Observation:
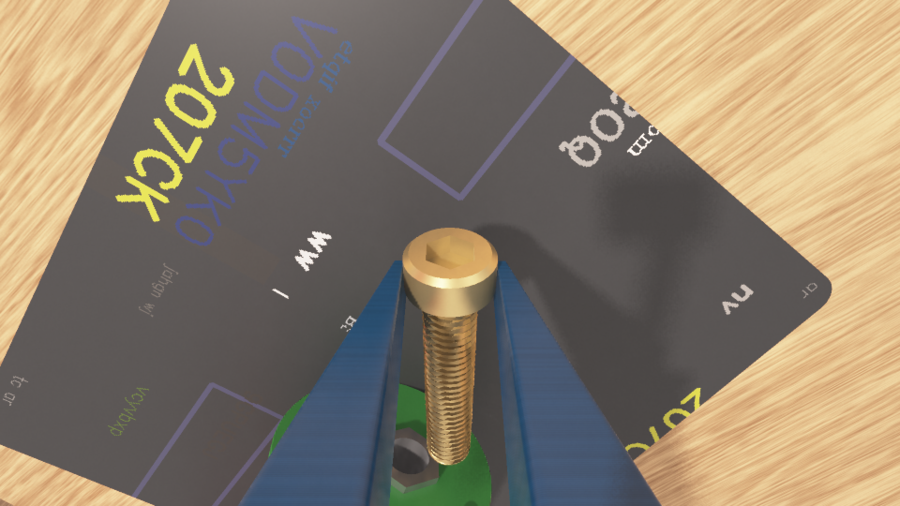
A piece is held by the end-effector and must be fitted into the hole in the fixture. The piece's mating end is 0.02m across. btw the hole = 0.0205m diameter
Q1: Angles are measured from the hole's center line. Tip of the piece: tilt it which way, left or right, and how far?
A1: 13.4° to the left

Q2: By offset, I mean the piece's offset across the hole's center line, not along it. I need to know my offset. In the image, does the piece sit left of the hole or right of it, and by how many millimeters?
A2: Right of it, 16 mm

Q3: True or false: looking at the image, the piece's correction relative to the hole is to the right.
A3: False

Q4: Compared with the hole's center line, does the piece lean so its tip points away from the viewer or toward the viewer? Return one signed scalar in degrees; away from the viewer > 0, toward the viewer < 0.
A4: 16.5

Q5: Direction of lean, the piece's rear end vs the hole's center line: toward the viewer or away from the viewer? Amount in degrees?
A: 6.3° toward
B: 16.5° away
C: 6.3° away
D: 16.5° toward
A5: D
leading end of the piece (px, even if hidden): (448, 446)
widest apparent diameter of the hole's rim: 44 px
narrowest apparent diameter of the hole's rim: 34 px

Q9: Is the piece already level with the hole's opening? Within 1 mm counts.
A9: no
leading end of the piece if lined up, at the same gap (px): (414, 437)
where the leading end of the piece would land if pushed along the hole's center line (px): (441, 463)
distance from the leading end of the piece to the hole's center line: 16 mm
